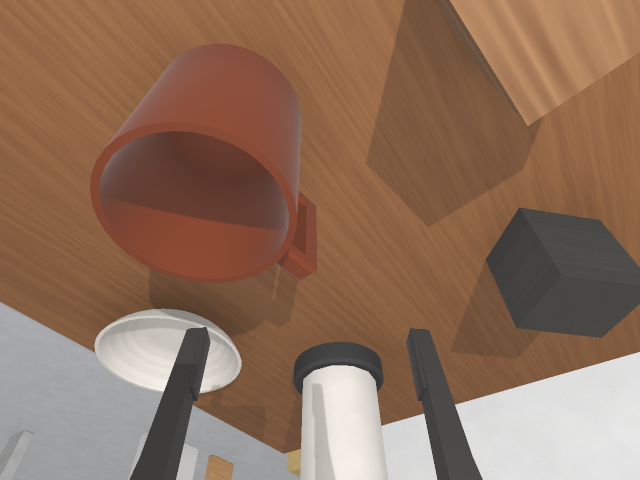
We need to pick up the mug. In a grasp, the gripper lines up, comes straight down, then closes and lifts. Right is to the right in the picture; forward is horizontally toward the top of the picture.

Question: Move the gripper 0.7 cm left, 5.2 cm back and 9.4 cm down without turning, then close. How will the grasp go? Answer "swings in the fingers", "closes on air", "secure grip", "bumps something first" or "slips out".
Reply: slips out

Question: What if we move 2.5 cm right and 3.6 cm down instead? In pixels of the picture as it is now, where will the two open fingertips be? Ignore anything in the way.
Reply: (291, 256) and (455, 257)

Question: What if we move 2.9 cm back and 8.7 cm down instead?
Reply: (250, 227) and (371, 228)
